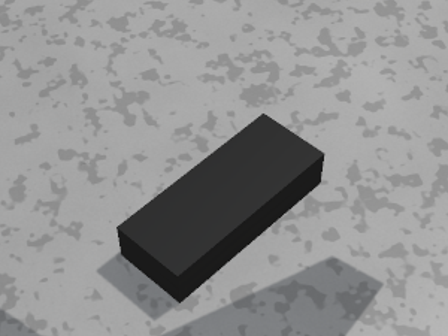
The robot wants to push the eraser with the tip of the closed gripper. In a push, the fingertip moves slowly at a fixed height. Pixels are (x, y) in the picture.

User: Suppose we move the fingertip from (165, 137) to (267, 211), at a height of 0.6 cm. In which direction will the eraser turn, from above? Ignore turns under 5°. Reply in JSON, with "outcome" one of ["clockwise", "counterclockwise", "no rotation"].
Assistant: {"outcome": "clockwise"}
